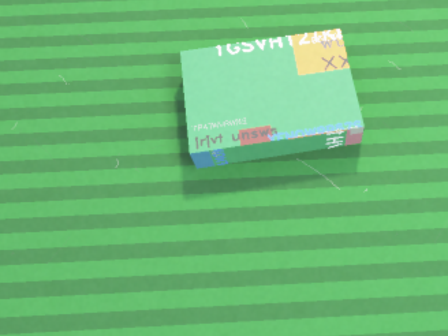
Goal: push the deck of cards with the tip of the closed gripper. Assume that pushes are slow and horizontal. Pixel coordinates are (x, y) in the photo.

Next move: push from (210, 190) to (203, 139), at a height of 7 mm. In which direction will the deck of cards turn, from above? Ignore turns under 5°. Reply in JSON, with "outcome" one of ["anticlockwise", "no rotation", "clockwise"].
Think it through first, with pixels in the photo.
In the photo, it goes mostly up.
The center of mass is at (270, 96).
The push's line passes left of the center of mass.
Pushing up, left of the center of mass, turns it clockwise.
Answer: {"outcome": "clockwise"}
